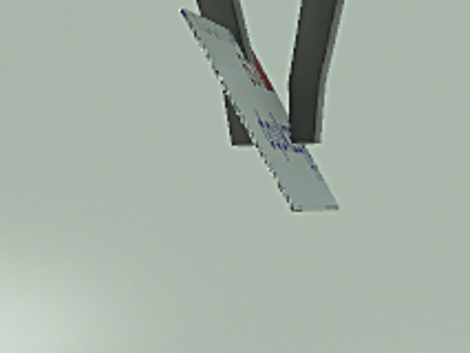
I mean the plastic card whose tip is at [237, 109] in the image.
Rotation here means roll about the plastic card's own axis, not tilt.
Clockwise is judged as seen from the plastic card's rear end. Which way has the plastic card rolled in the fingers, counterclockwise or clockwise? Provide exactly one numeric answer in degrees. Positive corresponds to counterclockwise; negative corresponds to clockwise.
-28
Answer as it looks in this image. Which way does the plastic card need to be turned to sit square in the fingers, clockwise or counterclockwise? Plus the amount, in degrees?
clockwise, 28°
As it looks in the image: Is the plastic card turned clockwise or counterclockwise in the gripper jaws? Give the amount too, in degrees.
counterclockwise, 28°
